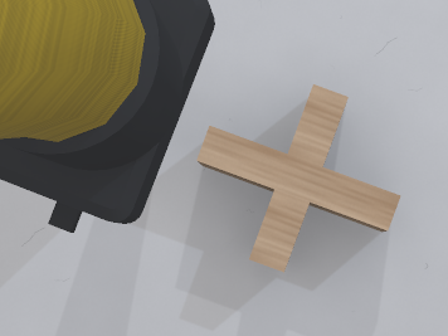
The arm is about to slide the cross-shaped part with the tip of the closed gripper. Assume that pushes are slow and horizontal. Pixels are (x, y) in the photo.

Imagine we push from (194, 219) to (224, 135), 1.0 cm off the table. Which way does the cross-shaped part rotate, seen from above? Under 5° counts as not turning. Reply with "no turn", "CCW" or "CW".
CW

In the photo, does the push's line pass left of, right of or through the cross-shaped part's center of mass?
Left of it

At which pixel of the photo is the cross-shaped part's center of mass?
(298, 180)
